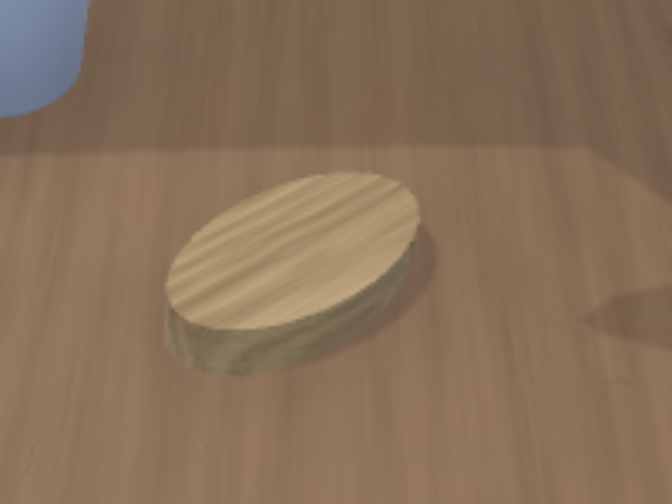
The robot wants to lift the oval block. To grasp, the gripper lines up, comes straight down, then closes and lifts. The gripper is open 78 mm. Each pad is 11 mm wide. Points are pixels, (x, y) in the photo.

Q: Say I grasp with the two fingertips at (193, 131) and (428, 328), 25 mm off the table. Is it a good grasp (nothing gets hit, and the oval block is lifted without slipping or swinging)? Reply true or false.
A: false
